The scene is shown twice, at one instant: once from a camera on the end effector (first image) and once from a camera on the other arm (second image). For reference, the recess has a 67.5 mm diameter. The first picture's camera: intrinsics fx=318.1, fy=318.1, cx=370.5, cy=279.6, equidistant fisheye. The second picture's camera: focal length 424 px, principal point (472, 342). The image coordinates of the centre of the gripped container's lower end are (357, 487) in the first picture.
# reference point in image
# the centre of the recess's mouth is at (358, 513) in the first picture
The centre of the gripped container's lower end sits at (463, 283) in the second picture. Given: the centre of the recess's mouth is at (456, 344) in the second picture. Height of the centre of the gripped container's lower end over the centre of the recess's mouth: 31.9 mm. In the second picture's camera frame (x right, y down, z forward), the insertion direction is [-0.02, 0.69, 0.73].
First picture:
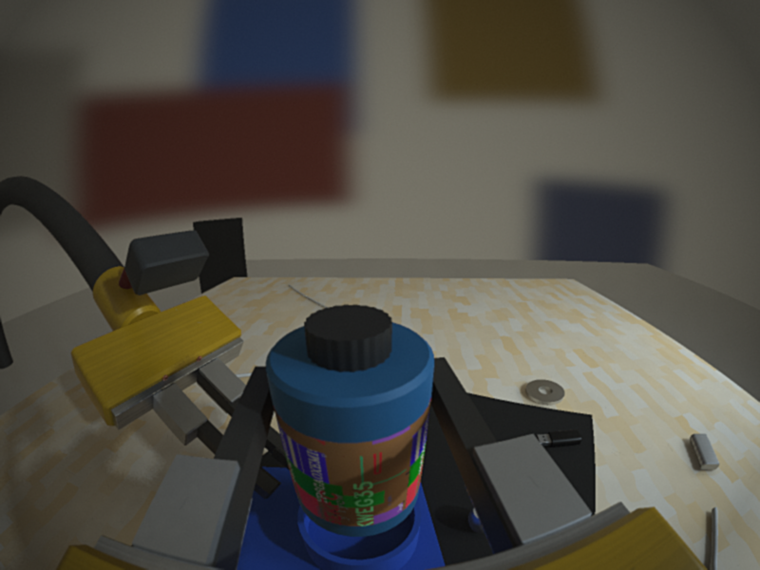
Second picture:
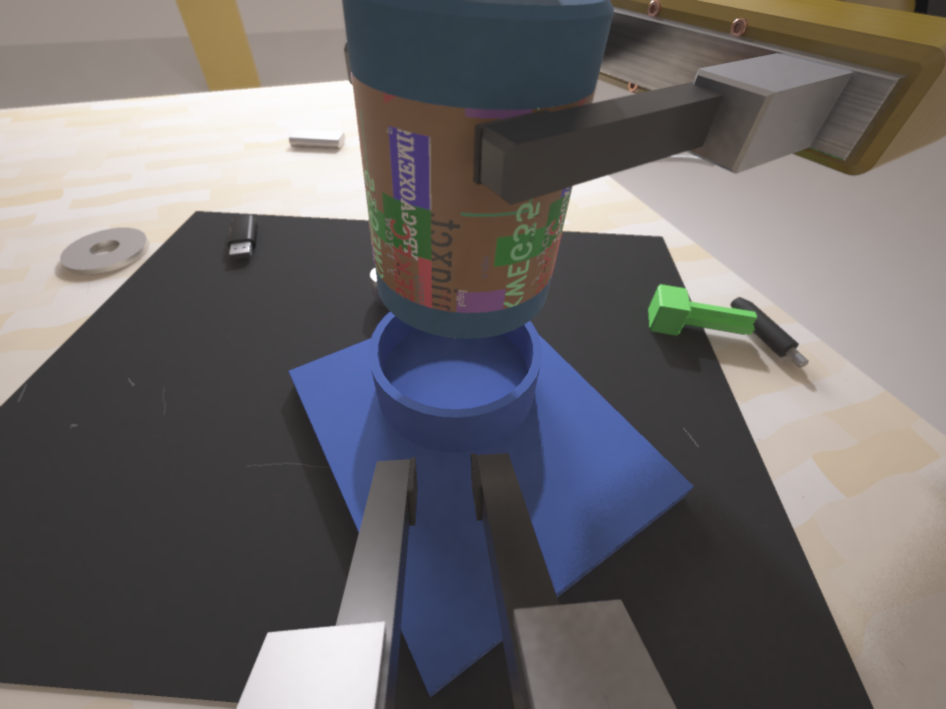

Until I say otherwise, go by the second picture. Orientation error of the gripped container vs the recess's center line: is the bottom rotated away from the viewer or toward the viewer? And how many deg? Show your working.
If it were straight, the gripped container would be seen about 51° from end-on
It's seen about 53° from end-on
Its back end leans 53 - 51 = 2° away from the viewer, so its bottom points toward the viewer
Answer: 2 deg toward
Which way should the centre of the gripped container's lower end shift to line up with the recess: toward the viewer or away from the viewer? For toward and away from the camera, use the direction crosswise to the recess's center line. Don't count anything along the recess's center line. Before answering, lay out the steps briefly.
The second picture: bottom at (463, 283), recess at (456, 344)
The first picture: bottom at (357, 487), recess at (358, 513)
Let g be the gap along the axis, d the offset away from the second picture's camera, and s the offset to the right in the second picture
s ≈ 2.8 mm
In the second picture it looks 23.5 mm out along the axis: 0.68 g + 0.73 d - 0.01 s = 23.5
In the first picture it looks 14.7 mm out along the axis: 0.55 g - 0.43 d - 0.71 s = 14.7
Solving: g = 32.1 mm, d = 2.3 mm
Answer: Toward
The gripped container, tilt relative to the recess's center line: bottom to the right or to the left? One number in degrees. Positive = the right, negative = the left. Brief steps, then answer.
Bottom at (463, 283)
50 mm back along its center line: (470, 150)
If it were straight, that would be at (464, 152)
The difference has a component of 6.0 px to the right
At about 3.33 px/mm, that's 6.0 / 3.33 = 1.8 mm
Its back end leans asin(1.8 / 50) = 2° that way, so its bottom points to the left
Answer: -2
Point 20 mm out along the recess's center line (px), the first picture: (357, 495)
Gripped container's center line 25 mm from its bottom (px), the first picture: (355, 459)
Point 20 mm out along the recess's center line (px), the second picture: (455, 310)
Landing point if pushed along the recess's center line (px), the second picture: (462, 340)
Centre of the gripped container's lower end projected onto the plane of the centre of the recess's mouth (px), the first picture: (360, 518)
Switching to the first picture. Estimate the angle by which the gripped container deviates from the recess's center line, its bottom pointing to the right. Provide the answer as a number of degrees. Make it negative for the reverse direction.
0
